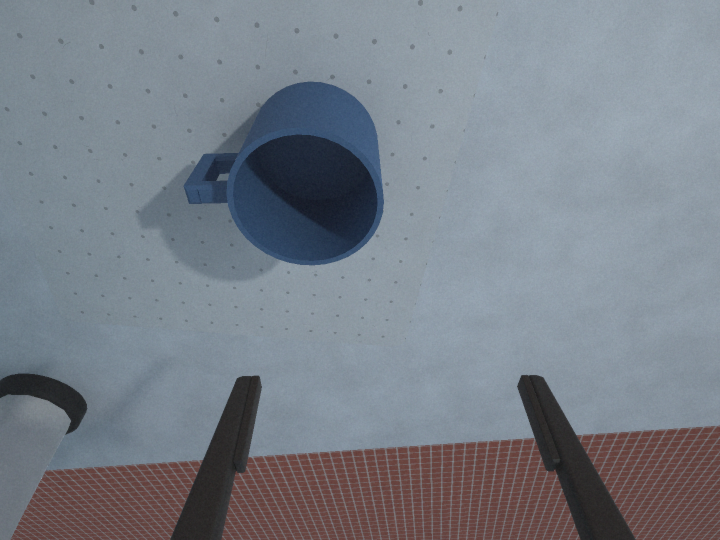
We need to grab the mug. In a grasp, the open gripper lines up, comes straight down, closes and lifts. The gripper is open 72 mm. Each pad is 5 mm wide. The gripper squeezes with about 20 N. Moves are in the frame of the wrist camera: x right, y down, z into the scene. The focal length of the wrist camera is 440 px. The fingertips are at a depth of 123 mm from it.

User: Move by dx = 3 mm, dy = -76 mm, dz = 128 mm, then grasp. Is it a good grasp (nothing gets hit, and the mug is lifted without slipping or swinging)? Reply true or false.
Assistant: true
